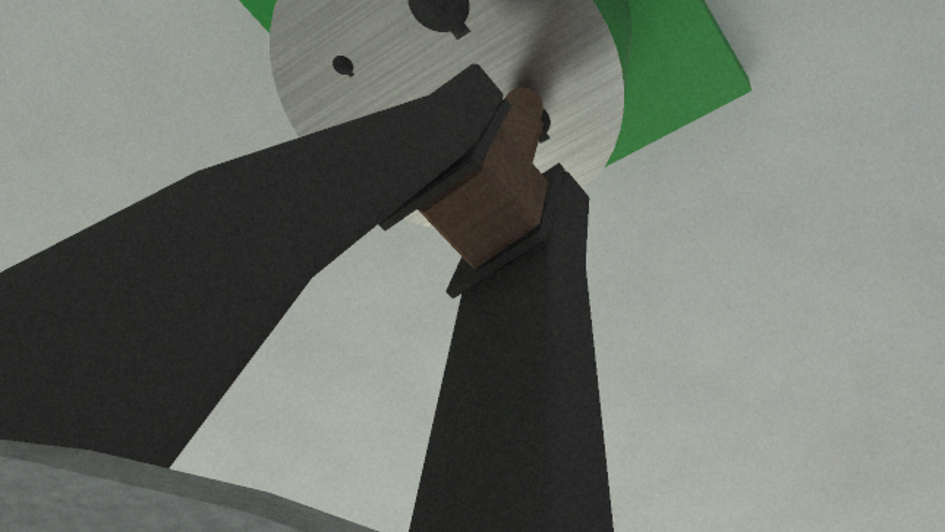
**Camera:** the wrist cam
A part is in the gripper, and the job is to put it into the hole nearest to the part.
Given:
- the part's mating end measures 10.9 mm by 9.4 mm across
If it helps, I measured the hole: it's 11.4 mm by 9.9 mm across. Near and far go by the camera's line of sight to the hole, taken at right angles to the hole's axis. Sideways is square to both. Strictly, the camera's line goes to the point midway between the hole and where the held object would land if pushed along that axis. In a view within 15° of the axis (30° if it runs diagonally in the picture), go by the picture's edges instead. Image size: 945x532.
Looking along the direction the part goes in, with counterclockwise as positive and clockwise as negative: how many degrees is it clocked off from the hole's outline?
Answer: 4°
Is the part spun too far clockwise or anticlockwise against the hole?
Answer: anticlockwise
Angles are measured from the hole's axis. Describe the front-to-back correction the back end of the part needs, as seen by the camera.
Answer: Leaning away from the camera
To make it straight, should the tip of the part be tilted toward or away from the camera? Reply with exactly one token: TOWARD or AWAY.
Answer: TOWARD
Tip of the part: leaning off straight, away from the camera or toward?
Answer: Away
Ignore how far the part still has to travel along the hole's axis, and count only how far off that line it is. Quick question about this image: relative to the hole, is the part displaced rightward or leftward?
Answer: It's displaced leftward.
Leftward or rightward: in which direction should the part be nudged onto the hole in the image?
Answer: Rightward
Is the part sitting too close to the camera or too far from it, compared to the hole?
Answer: Too close
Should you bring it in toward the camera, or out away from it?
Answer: Out away from it
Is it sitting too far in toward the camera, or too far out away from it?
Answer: Too far in toward the camera
